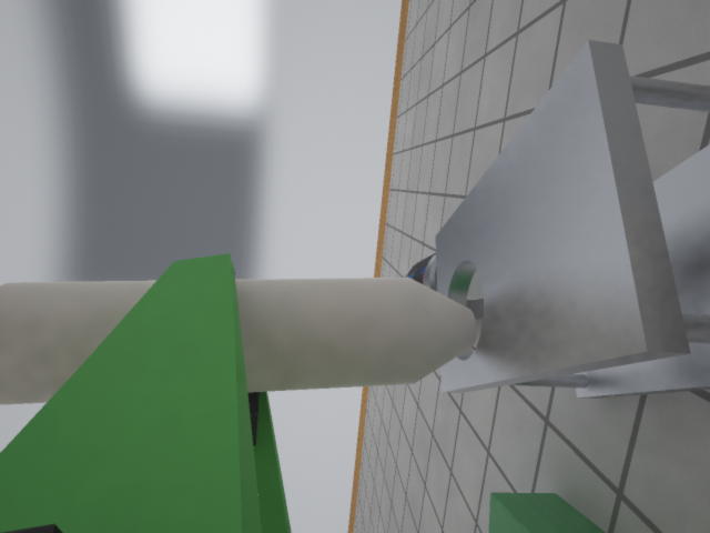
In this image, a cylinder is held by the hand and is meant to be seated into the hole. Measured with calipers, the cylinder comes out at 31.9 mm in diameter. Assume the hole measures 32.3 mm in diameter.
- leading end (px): (468, 328)
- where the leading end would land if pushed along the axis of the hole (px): (470, 328)
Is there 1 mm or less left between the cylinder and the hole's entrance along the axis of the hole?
yes
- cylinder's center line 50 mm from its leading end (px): (306, 333)
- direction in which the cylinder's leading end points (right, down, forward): [0.99, -0.01, 0.15]
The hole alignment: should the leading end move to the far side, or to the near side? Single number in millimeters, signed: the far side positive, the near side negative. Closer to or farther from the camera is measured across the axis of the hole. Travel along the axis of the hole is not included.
6.8
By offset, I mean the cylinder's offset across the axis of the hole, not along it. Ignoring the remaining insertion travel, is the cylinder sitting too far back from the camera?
No.
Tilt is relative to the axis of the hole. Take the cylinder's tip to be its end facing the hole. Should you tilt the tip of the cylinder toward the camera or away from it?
toward
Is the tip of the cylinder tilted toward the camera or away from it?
away
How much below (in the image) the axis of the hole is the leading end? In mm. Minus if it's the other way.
5.7
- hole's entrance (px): (462, 309)
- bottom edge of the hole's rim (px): (461, 359)
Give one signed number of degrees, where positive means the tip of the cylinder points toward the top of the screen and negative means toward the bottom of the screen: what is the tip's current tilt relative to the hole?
5
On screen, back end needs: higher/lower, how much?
Higher, 5°
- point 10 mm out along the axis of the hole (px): (433, 308)
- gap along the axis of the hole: 0.7 mm
